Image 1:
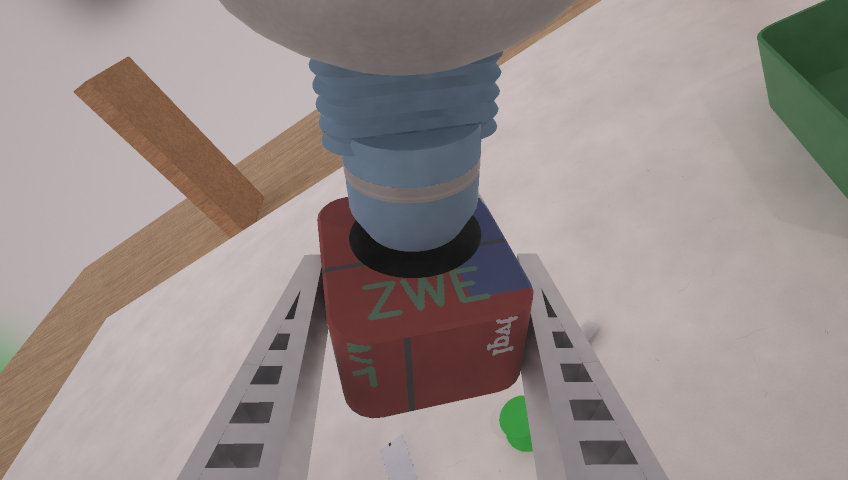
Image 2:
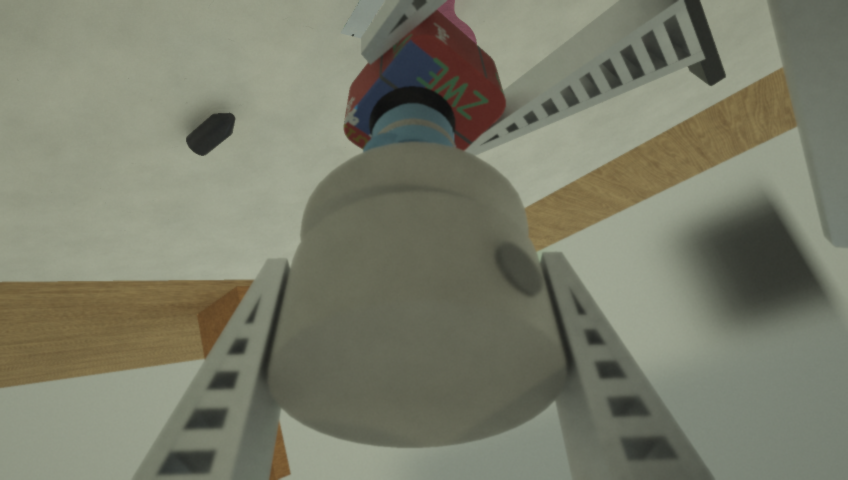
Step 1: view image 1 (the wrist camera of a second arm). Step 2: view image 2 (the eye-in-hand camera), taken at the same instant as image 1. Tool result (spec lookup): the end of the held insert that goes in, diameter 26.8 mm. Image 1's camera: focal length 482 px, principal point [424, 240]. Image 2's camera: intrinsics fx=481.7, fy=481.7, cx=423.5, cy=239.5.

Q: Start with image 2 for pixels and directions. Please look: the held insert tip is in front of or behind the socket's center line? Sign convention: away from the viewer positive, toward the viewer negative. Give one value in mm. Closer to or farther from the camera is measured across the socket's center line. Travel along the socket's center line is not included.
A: 0.0
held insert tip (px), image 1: [414, 220]
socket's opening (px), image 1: [415, 232]
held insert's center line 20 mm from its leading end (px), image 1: [410, 136]
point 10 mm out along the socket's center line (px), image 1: [413, 194]
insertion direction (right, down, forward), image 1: [0.02, 0.77, 0.63]
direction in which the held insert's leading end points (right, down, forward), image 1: [0.02, 0.77, 0.63]
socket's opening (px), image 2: [412, 126]
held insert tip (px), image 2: [412, 131]
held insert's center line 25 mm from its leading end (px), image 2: [413, 178]
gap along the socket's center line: 3.5 mm
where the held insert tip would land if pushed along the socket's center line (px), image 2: [412, 126]
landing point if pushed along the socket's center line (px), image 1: [415, 232]
